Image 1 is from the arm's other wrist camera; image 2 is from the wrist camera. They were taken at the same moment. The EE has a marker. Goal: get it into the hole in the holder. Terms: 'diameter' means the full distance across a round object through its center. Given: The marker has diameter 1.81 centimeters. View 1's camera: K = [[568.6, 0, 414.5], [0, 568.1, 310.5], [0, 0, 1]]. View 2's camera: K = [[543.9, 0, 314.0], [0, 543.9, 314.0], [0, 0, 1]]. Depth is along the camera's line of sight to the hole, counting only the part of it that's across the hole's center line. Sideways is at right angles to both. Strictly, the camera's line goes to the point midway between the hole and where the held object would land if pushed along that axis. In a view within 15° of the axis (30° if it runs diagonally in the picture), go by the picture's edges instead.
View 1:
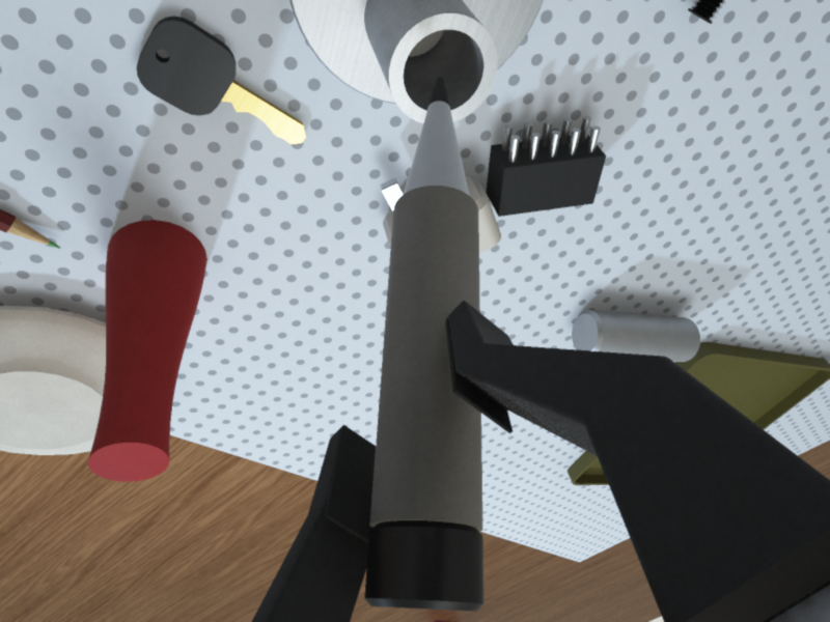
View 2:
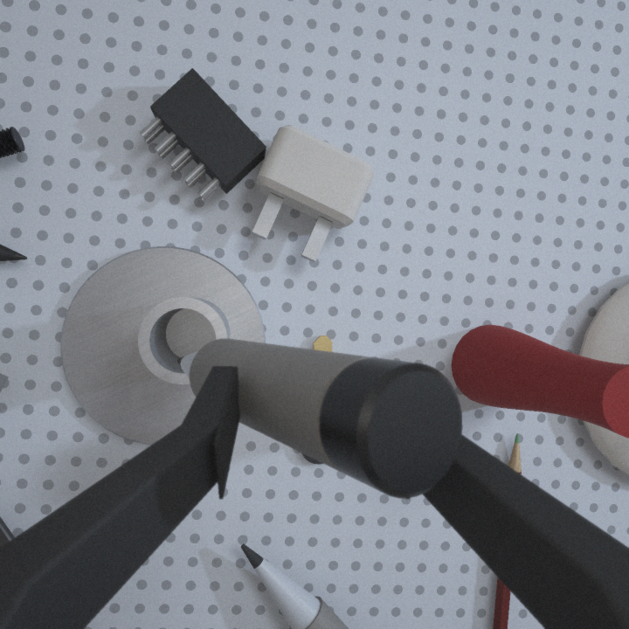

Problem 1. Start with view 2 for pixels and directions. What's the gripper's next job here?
Tilt the marker's back end 22° left, pivoting on its leading end. Shift the marker 6 mm up in the image. Then slide it straight in.
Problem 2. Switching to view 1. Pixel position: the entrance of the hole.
[443, 73]
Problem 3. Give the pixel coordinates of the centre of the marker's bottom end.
[439, 80]
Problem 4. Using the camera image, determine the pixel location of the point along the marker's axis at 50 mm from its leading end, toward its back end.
[434, 249]
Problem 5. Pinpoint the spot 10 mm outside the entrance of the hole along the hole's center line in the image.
[453, 89]
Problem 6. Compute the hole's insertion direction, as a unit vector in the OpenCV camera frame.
[-0.22, -0.70, 0.68]
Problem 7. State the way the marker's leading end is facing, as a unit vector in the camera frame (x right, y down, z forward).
[0.04, -0.88, 0.47]
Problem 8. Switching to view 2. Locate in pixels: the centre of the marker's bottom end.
[180, 360]
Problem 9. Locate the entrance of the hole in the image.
[183, 340]
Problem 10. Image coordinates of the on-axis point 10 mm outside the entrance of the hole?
[179, 343]
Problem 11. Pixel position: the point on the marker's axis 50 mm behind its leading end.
[237, 378]
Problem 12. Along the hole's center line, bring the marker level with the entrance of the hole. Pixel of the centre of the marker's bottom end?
[184, 357]
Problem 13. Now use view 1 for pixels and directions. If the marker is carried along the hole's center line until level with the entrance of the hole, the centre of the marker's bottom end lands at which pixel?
[428, 60]
